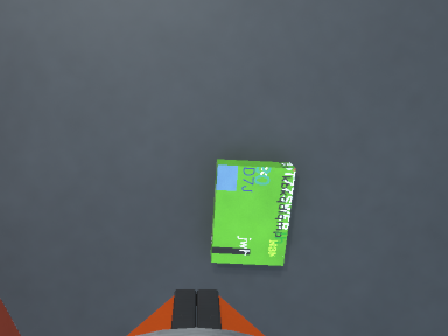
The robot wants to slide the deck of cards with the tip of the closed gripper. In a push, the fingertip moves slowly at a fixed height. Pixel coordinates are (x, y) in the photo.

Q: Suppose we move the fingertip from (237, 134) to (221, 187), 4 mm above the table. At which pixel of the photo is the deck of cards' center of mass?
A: (250, 213)

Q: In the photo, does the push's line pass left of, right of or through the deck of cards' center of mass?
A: Left of it

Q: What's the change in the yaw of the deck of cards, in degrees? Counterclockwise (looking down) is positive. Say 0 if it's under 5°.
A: 16
